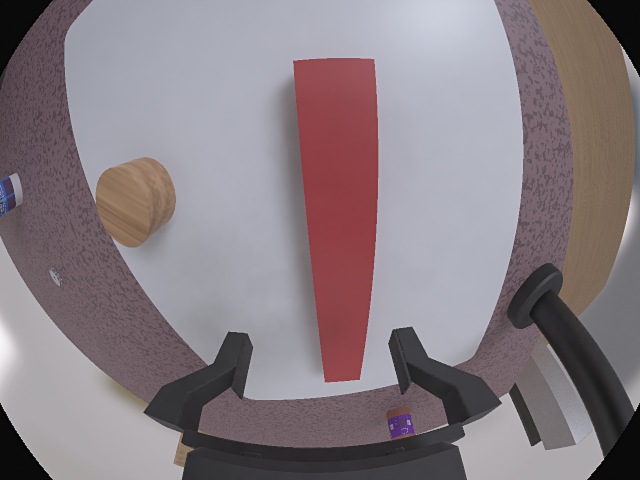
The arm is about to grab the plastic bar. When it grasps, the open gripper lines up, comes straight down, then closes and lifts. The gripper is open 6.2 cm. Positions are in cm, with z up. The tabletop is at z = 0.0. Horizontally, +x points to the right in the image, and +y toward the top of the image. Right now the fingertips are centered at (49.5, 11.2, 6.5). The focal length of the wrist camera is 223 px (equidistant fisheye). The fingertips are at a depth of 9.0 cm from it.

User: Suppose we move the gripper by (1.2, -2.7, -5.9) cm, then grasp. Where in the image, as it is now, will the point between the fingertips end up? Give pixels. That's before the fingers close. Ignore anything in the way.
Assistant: (335, 295)

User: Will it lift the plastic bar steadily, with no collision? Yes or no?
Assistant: Yes

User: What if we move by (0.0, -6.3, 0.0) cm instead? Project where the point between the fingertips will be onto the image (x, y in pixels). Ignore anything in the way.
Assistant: (320, 394)

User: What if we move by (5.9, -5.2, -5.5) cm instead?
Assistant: (393, 319)
